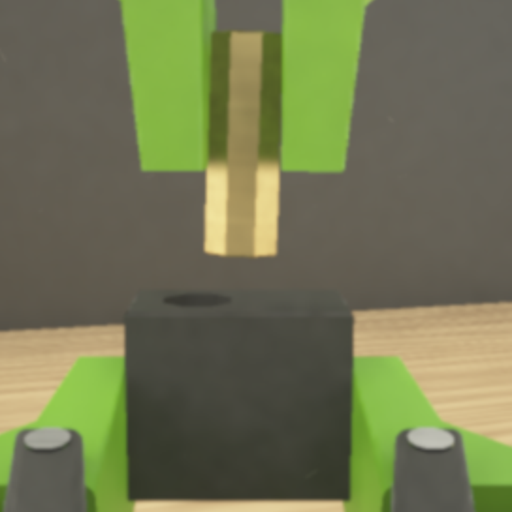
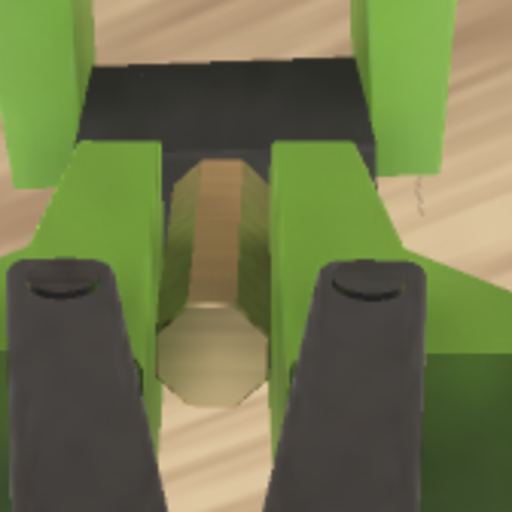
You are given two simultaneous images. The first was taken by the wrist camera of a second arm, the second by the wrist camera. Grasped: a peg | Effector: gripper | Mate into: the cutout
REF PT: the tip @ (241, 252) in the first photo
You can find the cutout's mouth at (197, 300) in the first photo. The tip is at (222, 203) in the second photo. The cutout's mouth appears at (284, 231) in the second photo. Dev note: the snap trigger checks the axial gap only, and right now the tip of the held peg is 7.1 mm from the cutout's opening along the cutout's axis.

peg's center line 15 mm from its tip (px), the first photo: (245, 127)
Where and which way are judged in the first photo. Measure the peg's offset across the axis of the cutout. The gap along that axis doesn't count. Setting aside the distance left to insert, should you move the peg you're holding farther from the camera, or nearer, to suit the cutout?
Farther
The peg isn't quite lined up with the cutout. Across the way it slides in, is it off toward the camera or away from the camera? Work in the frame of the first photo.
toward
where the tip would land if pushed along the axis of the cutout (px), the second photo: (222, 170)
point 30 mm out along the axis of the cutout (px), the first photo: (195, 62)
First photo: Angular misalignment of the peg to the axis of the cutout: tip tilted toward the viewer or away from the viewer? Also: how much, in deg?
0°
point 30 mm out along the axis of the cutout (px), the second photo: (301, 409)
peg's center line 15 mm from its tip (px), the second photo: (216, 284)
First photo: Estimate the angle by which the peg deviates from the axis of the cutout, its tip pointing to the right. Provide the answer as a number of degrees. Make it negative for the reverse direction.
-2
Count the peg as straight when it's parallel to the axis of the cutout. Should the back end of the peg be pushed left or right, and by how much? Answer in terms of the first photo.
Left, 2°
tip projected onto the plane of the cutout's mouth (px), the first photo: (241, 309)
